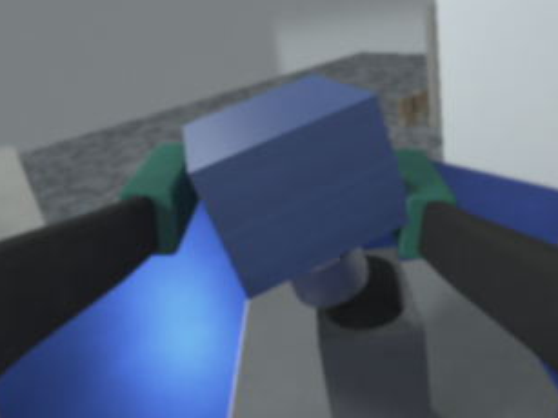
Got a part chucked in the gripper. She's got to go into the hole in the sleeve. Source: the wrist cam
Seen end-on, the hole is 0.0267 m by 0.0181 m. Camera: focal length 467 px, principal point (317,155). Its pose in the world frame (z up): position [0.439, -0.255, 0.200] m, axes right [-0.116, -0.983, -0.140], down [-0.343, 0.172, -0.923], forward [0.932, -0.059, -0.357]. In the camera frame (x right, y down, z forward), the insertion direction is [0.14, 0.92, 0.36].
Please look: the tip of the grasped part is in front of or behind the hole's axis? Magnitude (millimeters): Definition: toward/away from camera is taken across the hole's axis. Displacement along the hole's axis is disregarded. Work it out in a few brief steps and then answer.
Tip at (326,273), hole at (361,288)
Gap along the axis ≈ 4.7 mm
Pushed straight in, it lands at (329,290)
Its miss has a component of 2.1 px away from the viewer
Scale that way ≈ 2.79 px/mm
Offset = 2.1 / 2.79 = 0.8 mm
Answer: 0.8 mm behind
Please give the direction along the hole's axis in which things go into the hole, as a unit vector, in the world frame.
[0.00, 0.00, -1.00]
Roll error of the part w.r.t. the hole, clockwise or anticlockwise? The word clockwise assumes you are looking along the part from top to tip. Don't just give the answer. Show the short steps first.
Across its tip, its midline runs from (294,288) to (357,258)
Matched to the hole, that would run from (293,283) to (360,262)
So it's rolled about 15° anticlockwise
Answer: Anticlockwise
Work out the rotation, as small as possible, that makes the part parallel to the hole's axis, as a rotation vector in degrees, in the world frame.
[10, -2, 0]
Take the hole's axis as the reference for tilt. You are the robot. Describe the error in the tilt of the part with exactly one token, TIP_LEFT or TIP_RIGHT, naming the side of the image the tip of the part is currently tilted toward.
TIP_RIGHT
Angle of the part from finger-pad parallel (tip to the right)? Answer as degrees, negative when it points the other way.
+21
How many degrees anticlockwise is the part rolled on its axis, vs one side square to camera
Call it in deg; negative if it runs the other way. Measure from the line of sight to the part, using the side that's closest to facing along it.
+6
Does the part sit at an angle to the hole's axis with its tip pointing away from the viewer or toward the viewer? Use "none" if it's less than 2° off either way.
none
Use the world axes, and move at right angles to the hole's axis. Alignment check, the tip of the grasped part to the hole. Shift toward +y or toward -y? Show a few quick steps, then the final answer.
Move to the right ≈ 7.3 mm, along [-0.08, -1.00, 0.00]
Move away from the viewer ≈ -0.7 mm, along [1.00, -0.08, 0.00]
y: 7.3 × -1.0 + -0.7 × -0.08 = -7.2 mm
Answer: -y
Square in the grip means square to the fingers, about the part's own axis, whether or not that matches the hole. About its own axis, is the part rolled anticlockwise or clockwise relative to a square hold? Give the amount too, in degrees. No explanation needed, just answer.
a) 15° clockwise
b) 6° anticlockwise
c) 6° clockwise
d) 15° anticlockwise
d
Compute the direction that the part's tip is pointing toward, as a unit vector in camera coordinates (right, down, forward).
[0.32, 0.89, 0.34]
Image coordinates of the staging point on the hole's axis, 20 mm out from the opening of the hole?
(351,209)
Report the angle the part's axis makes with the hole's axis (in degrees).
11
